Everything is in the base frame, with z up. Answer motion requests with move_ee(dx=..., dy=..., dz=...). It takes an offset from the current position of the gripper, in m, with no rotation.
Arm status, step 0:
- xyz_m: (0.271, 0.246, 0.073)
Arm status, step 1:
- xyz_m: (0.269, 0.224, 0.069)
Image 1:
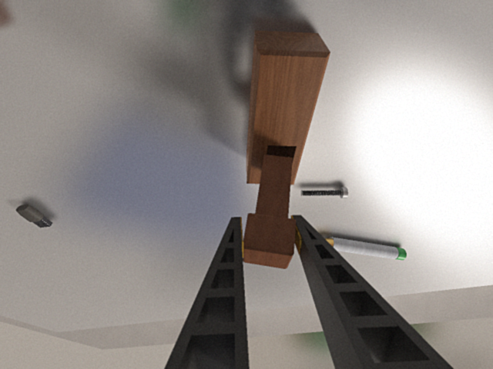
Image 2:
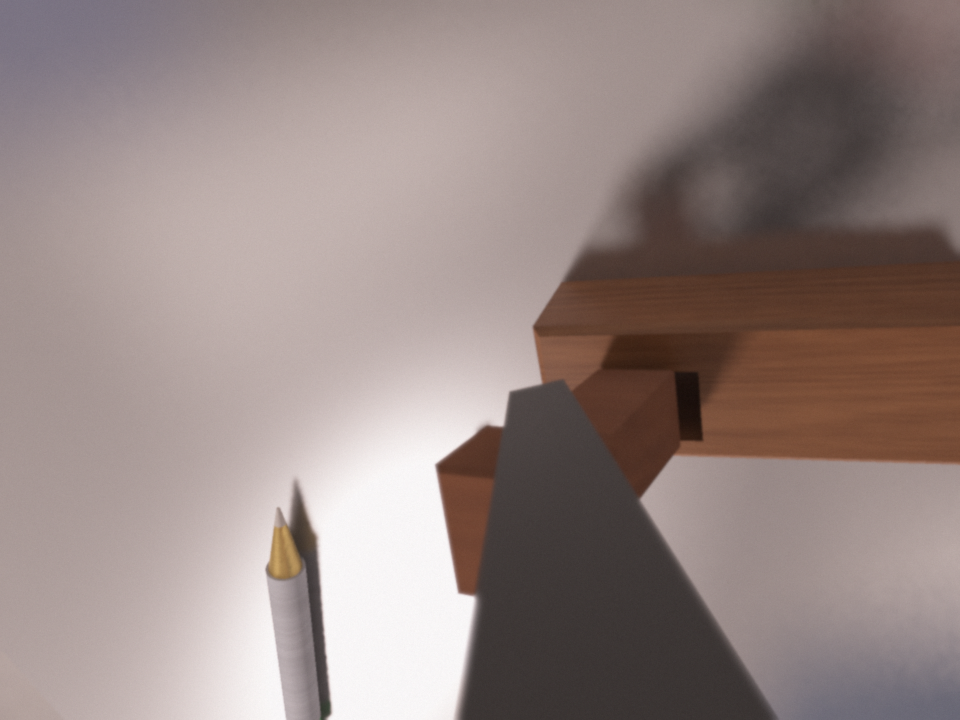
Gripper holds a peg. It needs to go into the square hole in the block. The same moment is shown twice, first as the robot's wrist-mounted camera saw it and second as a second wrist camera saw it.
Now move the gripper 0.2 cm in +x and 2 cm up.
move_ee(dx=0.002, dy=0.000, dz=0.020)
